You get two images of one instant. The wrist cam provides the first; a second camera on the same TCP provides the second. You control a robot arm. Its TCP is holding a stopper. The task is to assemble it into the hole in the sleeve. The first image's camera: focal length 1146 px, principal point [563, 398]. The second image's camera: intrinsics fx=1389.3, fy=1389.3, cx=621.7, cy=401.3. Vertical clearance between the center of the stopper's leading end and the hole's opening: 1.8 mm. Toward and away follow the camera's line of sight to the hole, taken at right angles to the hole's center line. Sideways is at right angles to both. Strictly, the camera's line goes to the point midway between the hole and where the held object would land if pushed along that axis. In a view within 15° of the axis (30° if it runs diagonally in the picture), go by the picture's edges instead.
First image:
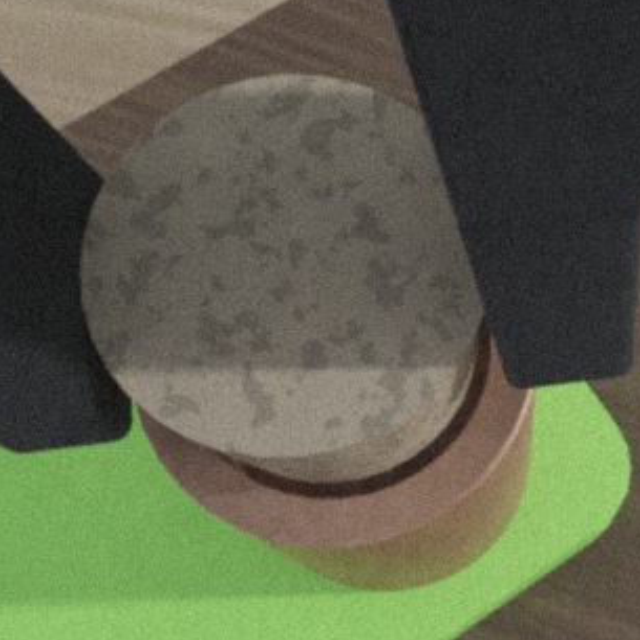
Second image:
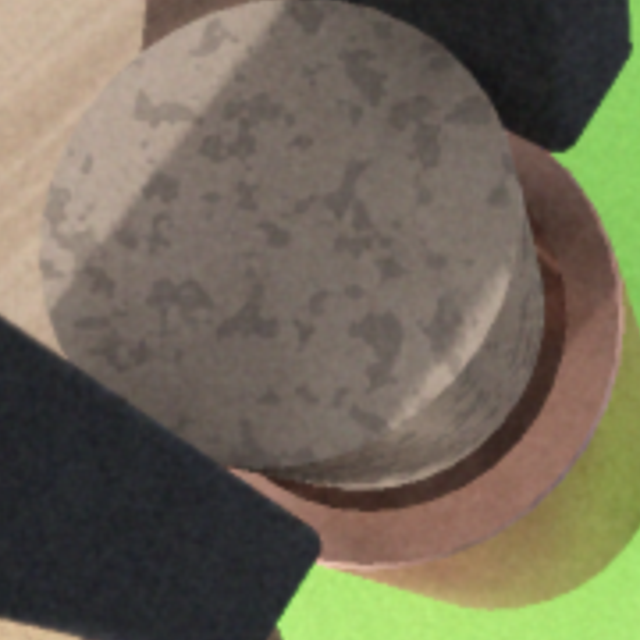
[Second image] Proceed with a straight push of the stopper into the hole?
Yes. It's lined up and straight, so guide it straight in.
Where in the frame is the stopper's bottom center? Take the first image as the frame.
[332, 340]
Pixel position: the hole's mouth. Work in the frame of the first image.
[335, 344]
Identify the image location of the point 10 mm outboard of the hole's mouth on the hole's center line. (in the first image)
[318, 313]
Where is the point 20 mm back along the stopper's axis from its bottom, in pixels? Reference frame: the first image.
[295, 270]
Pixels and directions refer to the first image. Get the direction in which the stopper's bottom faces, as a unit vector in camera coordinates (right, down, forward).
[-0.04, 0.24, 0.97]
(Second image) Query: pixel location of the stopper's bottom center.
[371, 316]
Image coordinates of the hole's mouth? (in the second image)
[378, 323]
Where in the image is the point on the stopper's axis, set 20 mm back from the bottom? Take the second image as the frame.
[291, 238]
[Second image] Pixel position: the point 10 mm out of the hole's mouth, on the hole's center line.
[343, 288]
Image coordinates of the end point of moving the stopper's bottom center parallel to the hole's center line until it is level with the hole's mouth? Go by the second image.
[377, 322]
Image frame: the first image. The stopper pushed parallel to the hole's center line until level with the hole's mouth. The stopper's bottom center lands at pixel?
[335, 345]
